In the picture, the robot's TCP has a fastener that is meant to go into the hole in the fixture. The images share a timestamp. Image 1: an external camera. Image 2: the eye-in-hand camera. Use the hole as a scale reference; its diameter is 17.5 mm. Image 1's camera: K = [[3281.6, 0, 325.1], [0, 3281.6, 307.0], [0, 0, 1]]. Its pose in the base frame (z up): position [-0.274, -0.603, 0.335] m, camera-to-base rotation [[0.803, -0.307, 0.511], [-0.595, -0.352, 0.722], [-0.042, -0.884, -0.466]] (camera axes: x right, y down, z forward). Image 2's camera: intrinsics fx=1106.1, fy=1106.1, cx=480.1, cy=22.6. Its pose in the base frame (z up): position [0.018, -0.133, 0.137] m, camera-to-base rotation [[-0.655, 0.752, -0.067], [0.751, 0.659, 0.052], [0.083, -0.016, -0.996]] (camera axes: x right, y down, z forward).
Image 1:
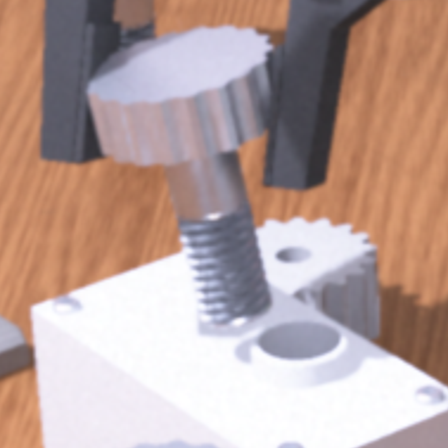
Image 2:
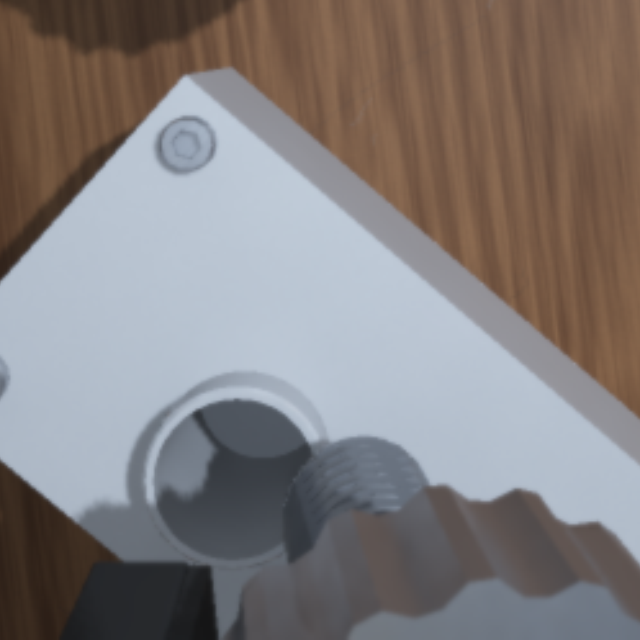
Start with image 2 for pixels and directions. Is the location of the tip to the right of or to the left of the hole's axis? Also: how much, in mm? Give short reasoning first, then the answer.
Tip at (356, 507), hole at (235, 479)
Gap along the axis ≈ 5.2 mm
Pushed straight in, it lands at (358, 487)
Its miss has a component of 122.4 px to the right
Scale that way ≈ 9.17 px/mm
Offset = 122.4 / 9.17 = 13.3 mm
So: right, 13.3 mm
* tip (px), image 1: (236, 311)
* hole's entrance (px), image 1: (299, 340)
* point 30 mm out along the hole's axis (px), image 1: (292, 210)
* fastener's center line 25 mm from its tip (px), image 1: (211, 202)
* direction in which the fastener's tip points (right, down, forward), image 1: [0.20, 0.89, 0.42]
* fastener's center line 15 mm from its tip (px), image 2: (379, 575)
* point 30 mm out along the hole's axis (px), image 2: (184, 624)
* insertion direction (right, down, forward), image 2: [-0.08, 0.02, 1.00]
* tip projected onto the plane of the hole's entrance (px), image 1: (238, 333)
